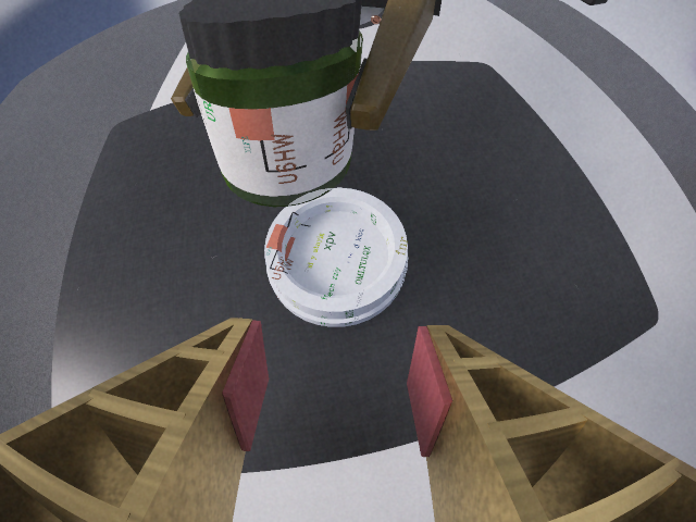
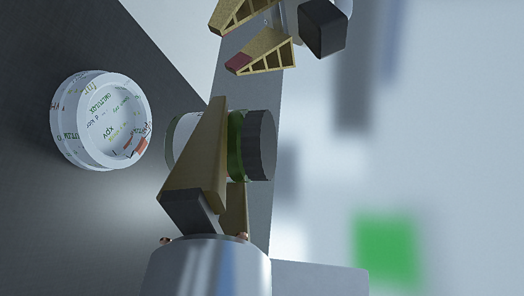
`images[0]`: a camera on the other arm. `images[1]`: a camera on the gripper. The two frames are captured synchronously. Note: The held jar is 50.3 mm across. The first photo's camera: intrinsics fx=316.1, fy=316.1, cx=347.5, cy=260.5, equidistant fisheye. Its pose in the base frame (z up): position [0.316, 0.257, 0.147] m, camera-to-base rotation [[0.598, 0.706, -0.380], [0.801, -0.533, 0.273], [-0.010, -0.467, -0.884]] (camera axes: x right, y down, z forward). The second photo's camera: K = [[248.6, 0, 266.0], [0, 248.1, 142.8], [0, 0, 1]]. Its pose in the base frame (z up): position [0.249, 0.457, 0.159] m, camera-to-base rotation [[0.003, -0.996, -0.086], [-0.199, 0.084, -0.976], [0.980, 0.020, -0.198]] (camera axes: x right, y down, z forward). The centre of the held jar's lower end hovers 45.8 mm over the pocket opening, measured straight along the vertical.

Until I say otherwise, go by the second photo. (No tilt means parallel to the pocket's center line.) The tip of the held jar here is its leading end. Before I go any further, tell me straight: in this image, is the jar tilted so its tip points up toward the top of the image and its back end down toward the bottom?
No
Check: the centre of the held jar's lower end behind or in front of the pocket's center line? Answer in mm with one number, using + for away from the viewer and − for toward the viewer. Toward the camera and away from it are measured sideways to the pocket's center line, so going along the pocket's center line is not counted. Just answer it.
9
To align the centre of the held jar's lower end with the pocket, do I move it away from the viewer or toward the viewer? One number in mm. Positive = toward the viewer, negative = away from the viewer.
9
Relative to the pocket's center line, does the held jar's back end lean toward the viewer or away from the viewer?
toward
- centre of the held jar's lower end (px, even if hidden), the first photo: [285, 158]
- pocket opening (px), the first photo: [335, 242]
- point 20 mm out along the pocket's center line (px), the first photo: [333, 218]
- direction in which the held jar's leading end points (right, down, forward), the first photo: [-0.06, 0.45, 0.89]
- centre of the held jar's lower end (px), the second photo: [184, 147]
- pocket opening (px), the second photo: [121, 121]
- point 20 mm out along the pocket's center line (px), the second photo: [145, 121]
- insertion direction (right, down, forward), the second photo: [-0.98, -0.02, 0.20]
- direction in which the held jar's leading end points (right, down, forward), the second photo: [-0.97, 0.03, 0.25]
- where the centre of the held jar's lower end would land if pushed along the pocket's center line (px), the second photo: [130, 146]
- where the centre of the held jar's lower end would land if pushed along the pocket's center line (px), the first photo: [301, 224]
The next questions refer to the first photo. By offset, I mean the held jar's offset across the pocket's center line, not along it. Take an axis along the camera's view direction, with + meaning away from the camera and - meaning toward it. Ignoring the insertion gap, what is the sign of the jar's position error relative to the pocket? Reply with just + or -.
+
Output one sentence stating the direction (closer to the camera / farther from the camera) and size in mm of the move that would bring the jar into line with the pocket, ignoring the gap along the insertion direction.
Move it 14 mm closer to the camera.
